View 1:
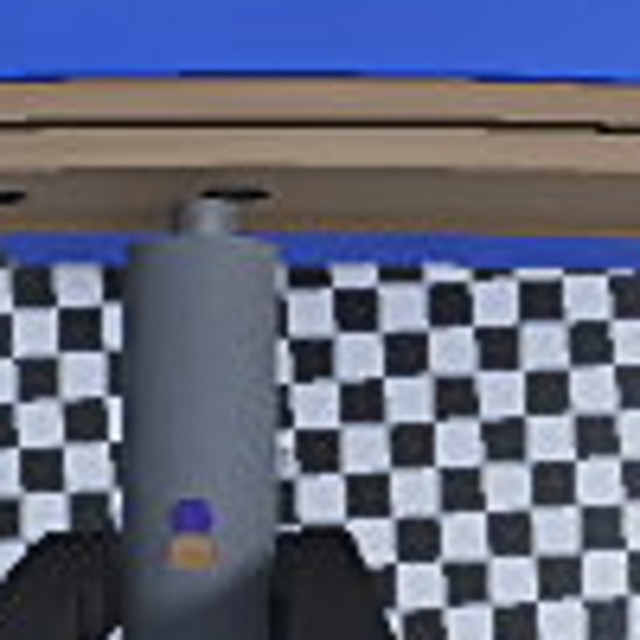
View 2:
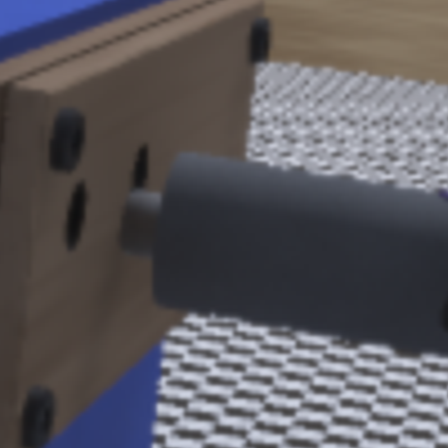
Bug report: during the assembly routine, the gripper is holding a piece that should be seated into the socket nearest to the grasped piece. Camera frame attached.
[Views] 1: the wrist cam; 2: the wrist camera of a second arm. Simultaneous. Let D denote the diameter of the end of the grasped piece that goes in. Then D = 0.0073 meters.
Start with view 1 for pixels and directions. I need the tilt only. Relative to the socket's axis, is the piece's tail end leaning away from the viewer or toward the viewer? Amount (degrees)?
0 degrees

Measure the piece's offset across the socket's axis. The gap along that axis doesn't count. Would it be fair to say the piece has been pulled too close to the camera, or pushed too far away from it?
pushed

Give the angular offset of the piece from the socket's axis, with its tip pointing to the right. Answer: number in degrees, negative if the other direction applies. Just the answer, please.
0
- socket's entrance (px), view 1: (235, 194)
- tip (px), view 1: (202, 204)
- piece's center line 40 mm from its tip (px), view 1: (198, 557)
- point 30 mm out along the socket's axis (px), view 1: (231, 465)
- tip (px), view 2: (128, 221)
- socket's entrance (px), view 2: (139, 176)
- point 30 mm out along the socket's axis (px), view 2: (405, 219)
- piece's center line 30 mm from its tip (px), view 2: (396, 267)
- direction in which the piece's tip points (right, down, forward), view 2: [-0.93, -0.13, 0.34]
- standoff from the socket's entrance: 0 mm
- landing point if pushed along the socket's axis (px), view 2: (126, 221)
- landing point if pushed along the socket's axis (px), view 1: (203, 202)

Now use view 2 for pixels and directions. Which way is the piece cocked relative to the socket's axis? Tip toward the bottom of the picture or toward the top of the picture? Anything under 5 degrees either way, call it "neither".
neither

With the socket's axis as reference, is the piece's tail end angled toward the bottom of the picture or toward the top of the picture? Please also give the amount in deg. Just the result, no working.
0 degrees
